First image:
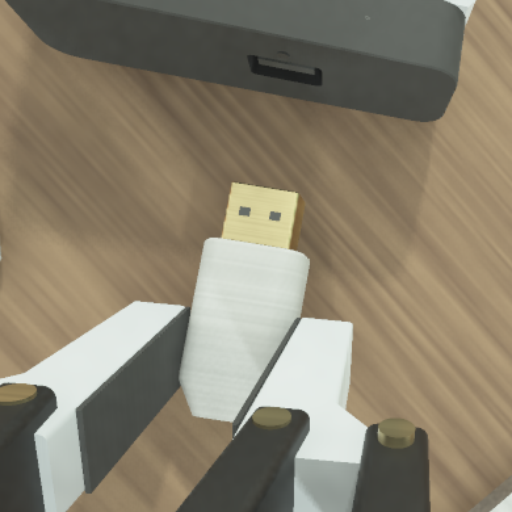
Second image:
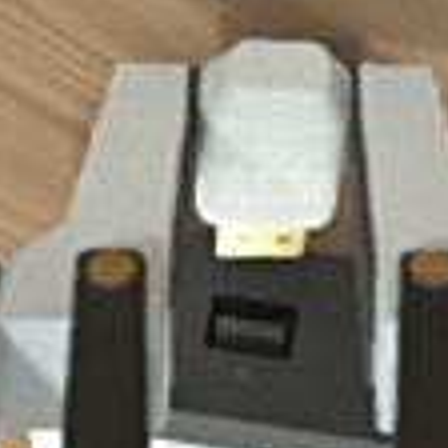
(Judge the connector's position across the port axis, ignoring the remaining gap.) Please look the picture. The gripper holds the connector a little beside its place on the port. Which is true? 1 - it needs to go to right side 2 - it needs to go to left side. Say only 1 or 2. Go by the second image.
2
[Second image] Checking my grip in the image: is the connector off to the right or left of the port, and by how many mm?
Right, 0.7 mm
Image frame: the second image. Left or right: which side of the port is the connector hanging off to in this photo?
right
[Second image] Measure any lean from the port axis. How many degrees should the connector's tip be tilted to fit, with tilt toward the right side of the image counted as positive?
1.9°
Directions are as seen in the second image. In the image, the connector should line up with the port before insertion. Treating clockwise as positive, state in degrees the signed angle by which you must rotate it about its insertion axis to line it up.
+7.9°
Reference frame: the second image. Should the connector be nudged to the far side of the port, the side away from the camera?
No
